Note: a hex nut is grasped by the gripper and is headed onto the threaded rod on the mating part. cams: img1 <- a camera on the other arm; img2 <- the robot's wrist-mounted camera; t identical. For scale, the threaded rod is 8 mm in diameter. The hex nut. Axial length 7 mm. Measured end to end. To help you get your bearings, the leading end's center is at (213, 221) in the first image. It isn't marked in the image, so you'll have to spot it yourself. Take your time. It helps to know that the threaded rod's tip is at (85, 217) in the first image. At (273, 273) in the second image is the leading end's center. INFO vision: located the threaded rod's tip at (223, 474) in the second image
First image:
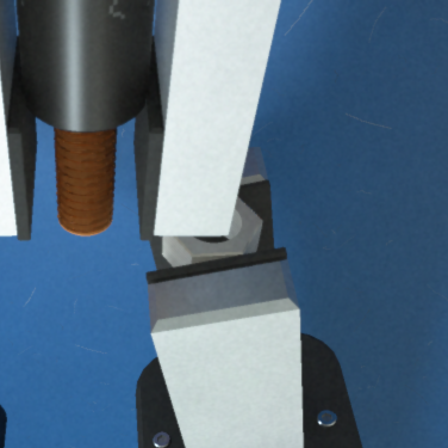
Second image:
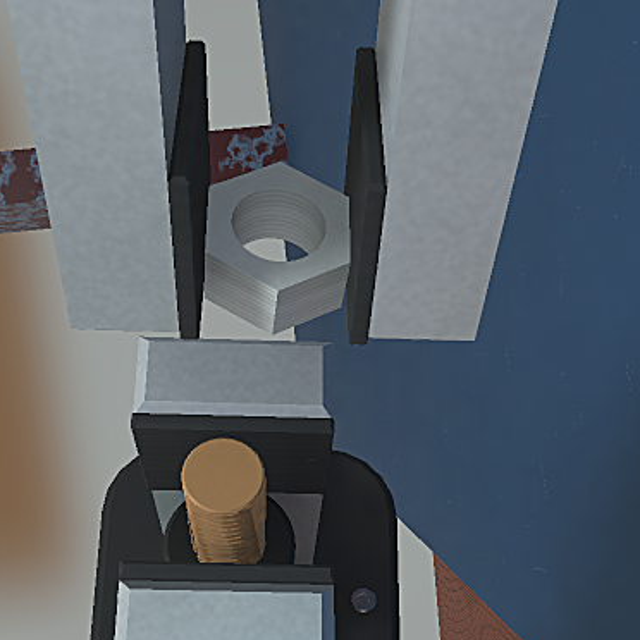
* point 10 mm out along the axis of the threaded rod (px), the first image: (85, 267)
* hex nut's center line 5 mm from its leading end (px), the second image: (277, 237)
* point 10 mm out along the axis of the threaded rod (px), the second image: (219, 425)
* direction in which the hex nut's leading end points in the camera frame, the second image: [-0.10, 0.43, 0.90]
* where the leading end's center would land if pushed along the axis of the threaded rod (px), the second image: (272, 299)
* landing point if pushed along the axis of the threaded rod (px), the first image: (217, 198)

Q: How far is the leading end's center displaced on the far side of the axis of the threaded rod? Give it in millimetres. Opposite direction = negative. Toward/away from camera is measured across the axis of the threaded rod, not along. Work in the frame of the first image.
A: 6.5

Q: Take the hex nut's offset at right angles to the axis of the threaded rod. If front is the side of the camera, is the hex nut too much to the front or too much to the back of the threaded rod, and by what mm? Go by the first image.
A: Too much to the back, 6.5 mm.

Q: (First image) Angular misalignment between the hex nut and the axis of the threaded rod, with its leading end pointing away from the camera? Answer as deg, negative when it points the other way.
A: -4

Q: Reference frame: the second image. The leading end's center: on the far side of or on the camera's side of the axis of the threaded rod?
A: far side

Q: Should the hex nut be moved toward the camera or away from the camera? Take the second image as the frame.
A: toward the camera
